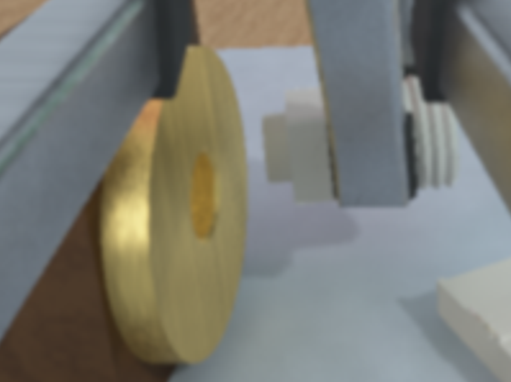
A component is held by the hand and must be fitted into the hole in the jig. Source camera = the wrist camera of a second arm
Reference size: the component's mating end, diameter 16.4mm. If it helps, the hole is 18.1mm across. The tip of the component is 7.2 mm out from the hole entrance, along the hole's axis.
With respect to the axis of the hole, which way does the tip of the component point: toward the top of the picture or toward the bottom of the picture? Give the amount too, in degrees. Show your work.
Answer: Tip at [265, 149]
30 mm back along its center line: [392, 135]
If it were straight, that would be at [392, 146]
The difference has a component of 12.3 px toward the top of the picture
At about 4.32 px/mm, that's 12.3 / 4.32 = 2.8 mm
Its back end leans asin(2.8 / 30) = 5° that way, so its tip points toward the bottom of the picture
Answer: 5 degrees down

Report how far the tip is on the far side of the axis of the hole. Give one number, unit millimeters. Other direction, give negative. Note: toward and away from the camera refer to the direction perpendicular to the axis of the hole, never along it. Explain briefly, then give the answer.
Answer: Tip at [265, 149], hole at [206, 195]
Gap along the axis ≈ 7.2 mm
Pushed straight in, it lands at [235, 149]
Its miss has a component of 29.1 px further from the camera
Scale that way ≈ 1.34 px/mm
Offset = 29.1 / 1.34 = 21.7 mm
Answer: 21.7

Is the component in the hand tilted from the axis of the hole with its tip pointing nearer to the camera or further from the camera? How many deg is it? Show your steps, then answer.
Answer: If it were straight, the component would be seen about 75° from end-on
It's seen about 87° from end-on
Its back end leans 87 - 75 = 12° further from the camera, so its tip points nearer to the camera
Answer: 12 degrees nearer

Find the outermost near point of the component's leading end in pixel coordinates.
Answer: [263, 147]
